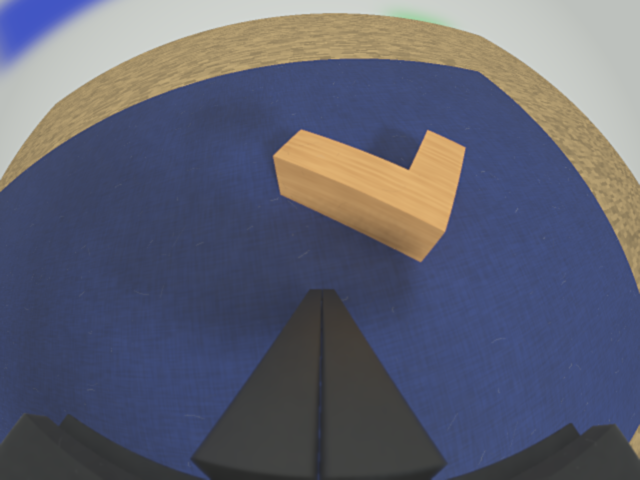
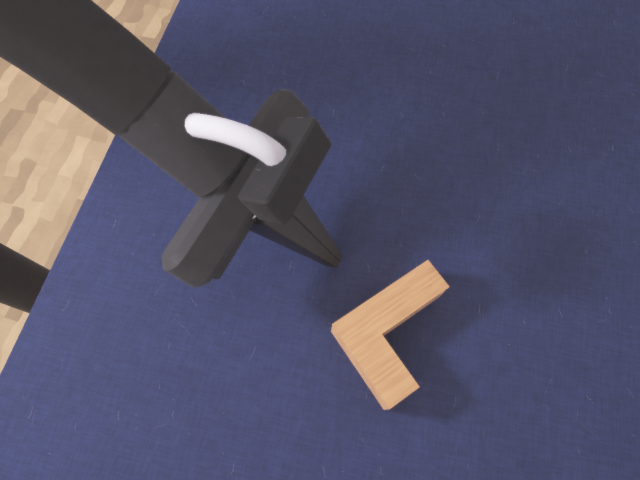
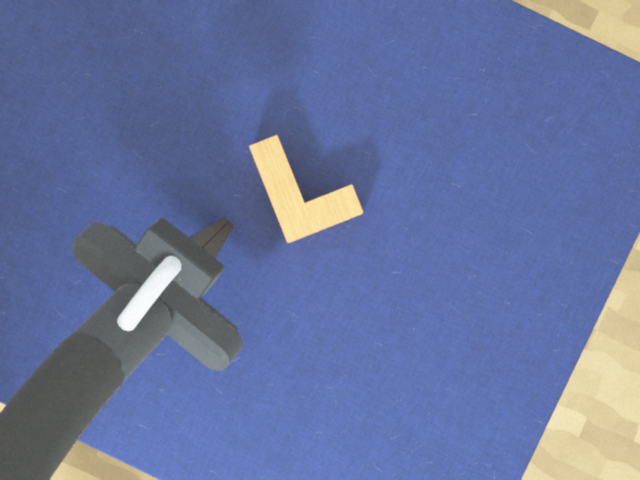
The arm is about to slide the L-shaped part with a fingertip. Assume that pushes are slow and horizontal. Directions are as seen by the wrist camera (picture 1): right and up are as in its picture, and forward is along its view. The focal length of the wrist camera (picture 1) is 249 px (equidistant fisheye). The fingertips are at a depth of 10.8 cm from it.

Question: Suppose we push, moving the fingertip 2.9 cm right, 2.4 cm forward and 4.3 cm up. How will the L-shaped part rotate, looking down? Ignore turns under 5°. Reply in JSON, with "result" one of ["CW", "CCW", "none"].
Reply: {"result": "none"}

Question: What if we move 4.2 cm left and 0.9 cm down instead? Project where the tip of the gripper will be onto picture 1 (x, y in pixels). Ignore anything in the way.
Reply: (232, 317)
